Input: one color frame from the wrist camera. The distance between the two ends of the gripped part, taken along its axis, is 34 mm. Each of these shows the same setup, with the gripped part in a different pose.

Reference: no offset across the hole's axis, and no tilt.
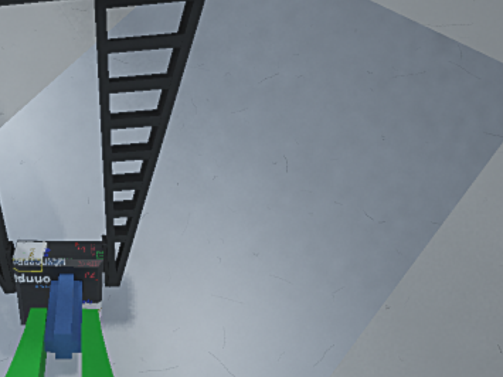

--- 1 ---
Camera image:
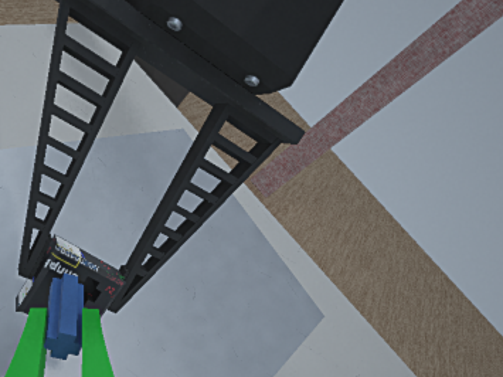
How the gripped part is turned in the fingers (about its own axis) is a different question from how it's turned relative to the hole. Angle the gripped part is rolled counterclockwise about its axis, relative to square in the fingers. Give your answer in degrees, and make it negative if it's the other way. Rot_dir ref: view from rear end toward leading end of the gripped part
-17.1
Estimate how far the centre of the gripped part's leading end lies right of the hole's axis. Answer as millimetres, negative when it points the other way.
-7.1
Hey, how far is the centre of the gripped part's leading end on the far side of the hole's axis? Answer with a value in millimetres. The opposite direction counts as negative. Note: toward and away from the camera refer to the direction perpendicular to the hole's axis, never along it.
-8.8
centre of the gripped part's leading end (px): (66, 286)

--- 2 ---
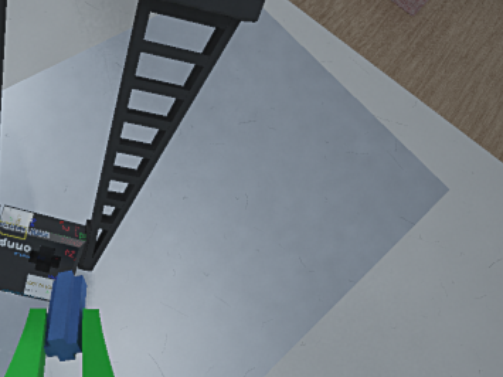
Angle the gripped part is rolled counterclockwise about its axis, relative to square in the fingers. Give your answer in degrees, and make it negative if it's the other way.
18.0
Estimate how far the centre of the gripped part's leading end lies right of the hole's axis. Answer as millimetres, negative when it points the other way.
11.4
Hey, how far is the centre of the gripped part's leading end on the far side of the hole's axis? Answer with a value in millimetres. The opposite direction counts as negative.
2.3
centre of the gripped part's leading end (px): (70, 282)

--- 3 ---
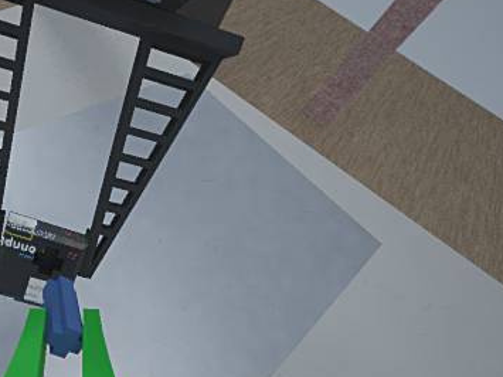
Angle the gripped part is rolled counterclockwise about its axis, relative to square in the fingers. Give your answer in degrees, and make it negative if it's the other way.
-29.6
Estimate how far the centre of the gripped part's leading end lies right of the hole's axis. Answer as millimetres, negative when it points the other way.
4.4
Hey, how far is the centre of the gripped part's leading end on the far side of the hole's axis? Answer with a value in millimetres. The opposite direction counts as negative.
6.6
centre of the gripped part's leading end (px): (59, 289)

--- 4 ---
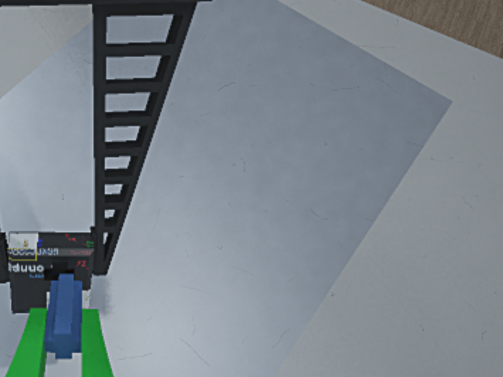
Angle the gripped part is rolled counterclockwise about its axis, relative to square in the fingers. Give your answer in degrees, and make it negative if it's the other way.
0.0
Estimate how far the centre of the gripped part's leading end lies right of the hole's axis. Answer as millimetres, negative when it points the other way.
2.8
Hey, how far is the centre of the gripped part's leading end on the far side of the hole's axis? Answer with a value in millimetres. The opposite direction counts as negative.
-1.3
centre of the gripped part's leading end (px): (66, 286)

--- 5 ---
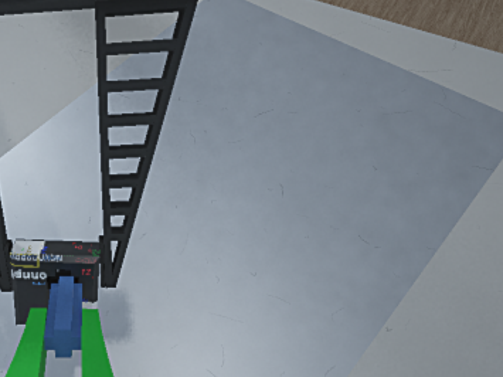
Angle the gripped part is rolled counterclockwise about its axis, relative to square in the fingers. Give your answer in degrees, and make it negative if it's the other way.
-0.1
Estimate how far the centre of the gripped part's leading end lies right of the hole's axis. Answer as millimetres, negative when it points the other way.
1.9
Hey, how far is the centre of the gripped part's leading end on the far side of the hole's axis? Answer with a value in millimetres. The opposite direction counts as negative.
1.8
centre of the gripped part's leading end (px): (66, 289)
